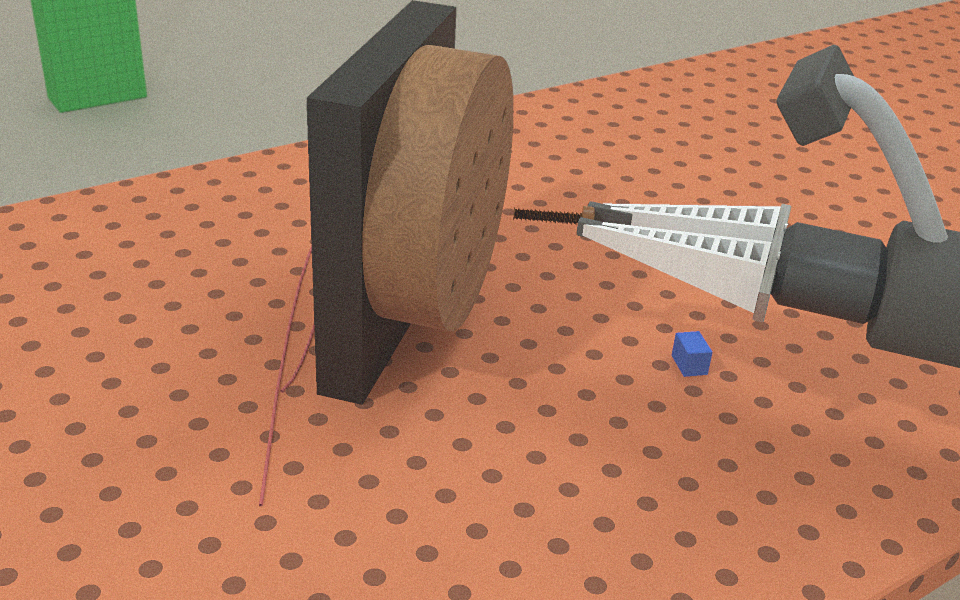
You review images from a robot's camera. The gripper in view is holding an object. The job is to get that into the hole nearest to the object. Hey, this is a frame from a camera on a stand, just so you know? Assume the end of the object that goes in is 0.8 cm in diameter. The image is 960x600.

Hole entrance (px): (472, 211)
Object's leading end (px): (513, 213)
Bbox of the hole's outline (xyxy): [470, 203, 474, 218]
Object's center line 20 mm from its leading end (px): (547, 216)
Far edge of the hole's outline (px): (473, 211)
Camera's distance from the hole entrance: 63.5 cm
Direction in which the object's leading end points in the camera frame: [-1.00, -0.08, 0.03]
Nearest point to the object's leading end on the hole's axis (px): (511, 218)
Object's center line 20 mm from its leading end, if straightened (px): (546, 219)
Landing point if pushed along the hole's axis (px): (474, 206)
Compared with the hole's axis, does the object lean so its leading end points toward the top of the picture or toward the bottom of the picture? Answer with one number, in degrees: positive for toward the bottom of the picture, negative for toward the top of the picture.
+6
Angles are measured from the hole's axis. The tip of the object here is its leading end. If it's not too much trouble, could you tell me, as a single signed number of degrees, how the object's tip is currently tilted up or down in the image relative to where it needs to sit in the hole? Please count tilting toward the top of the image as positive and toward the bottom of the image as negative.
-6°
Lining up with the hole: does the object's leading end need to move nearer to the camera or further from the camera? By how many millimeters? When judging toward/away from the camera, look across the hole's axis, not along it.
Unclear from this view: somewhere between 13.0 mm nearer and 1.0 mm nearer. A closer look or another angle would help.
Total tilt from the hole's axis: 12°
